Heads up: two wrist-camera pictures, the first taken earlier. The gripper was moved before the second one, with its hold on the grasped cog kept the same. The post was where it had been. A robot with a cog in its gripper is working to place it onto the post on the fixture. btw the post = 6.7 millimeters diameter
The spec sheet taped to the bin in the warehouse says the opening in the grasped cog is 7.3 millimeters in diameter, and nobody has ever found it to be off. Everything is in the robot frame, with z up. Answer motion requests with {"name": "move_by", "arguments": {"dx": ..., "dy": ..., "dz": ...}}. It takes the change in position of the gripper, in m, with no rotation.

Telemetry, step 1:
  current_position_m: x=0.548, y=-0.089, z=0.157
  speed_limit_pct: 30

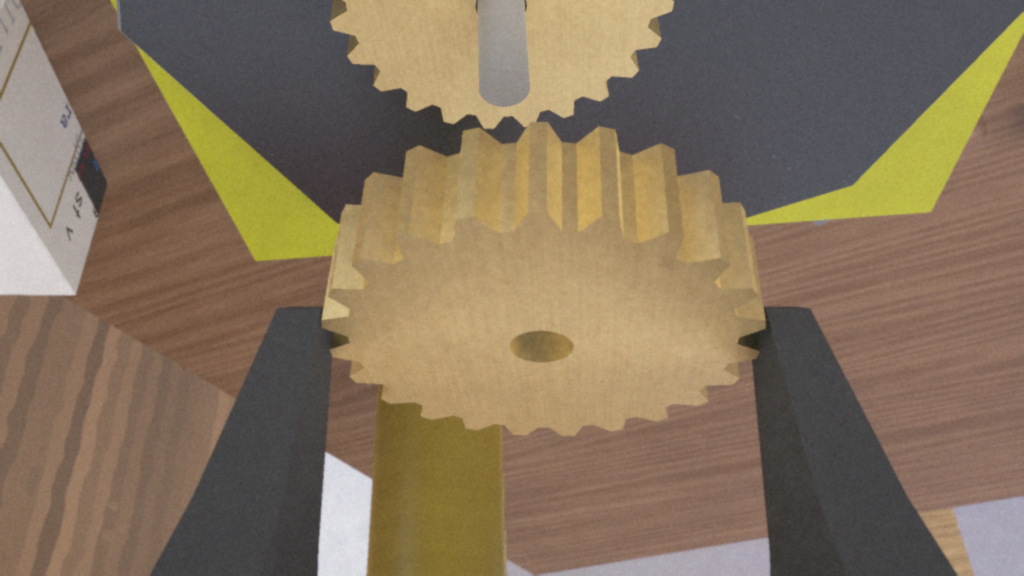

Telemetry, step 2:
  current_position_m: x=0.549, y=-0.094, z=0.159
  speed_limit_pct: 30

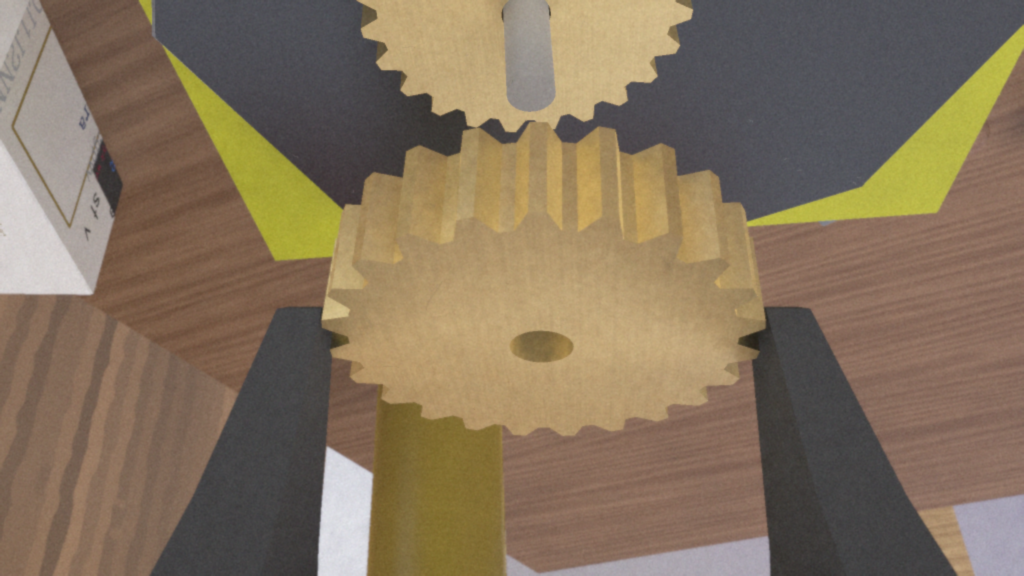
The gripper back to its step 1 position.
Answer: {"name": "move_by", "arguments": {"dx": -0.001, "dy": 0.005, "dz": -0.002}}
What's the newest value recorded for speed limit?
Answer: 30%
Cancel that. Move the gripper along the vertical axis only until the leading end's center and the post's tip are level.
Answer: {"name": "move_by", "arguments": {"dx": 0.000, "dy": 0.000, "dz": -0.028}}
